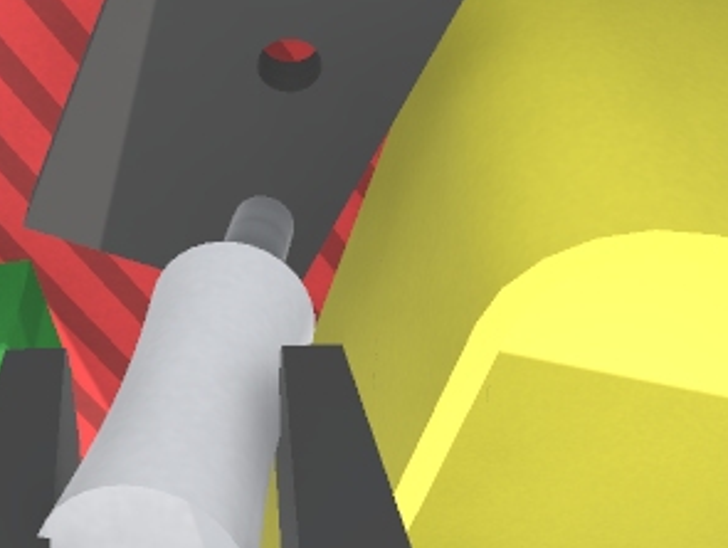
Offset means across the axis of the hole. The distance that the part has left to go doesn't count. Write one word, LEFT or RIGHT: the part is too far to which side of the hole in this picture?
LEFT
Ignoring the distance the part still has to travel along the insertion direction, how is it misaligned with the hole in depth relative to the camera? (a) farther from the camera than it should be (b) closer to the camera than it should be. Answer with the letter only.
a
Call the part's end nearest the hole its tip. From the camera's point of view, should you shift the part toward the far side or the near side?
The near side
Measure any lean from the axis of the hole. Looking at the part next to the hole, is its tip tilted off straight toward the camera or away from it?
Its tip is tilted off away from the camera.
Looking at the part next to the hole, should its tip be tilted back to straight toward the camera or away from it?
Its tip should be tilted back toward the camera.
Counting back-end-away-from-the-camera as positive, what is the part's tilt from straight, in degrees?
-15 degrees
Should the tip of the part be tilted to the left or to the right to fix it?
The tip should be tilted to the left.
